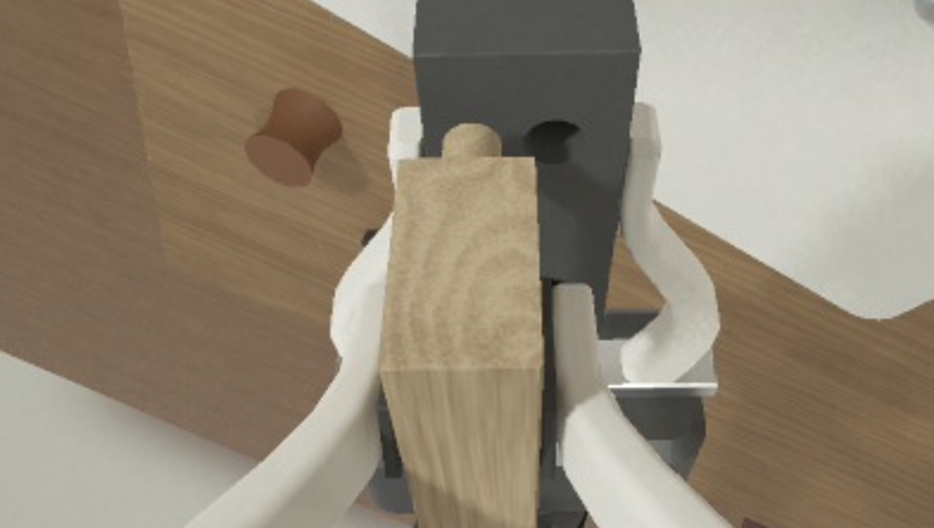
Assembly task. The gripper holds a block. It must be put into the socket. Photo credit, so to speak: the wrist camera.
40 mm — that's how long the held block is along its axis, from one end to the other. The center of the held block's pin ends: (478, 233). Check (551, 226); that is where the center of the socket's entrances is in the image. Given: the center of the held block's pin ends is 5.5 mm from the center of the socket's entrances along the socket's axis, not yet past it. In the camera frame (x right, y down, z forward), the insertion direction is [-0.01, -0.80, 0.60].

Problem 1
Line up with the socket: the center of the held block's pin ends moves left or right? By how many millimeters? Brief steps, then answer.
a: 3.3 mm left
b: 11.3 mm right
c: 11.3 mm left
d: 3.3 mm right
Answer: Leading end at (478, 233), socket at (551, 226)
Gap along the axis ≈ 5.5 mm
Pushed straight in, it lands at (478, 205)
Its miss has a component of 72.5 px left
Scale that way ≈ 6.43 px/mm
Offset = 72.5 / 6.43 = 11.3 mm
So: b

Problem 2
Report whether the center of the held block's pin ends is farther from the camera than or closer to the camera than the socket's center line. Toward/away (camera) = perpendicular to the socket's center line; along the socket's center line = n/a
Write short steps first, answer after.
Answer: Leading end at (478, 233), socket at (551, 226)
Gap along the axis ≈ 5.5 mm
Pushed straight in, it lands at (478, 205)
Its miss has a component of 22.7 px closer to the camera
Scale that way ≈ 4.11 px/mm
Offset = 22.7 / 4.11 = 5.5 mm
So: Closer

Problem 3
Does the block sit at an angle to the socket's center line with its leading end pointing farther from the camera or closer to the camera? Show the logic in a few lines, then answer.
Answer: If it were straight, the block would be seen about 52° from end-on
It's seen about 50° from end-on
Its rear end leans 52 - 50 = 2° closer to the camera, so its leading end points farther from the camera
So: Farther

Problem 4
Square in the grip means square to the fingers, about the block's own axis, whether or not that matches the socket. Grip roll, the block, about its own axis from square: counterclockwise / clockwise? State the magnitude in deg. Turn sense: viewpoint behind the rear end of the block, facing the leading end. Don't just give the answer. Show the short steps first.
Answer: Across its leading end, its midline runs from (453, 234) to (502, 233)
Square in the fingers, that would run from (453, 234) to (502, 233)
So it's rolled about 0°
So: 0 deg
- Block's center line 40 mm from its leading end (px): (473, 490)
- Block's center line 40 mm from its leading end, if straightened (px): (474, 494)
